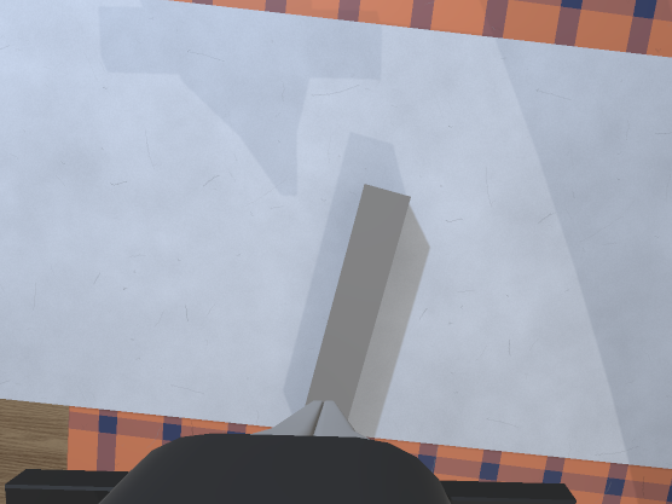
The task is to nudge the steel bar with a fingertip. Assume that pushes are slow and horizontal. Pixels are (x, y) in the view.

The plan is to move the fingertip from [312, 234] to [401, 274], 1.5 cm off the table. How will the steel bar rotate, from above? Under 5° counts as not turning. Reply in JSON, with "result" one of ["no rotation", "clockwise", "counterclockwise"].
{"result": "clockwise"}
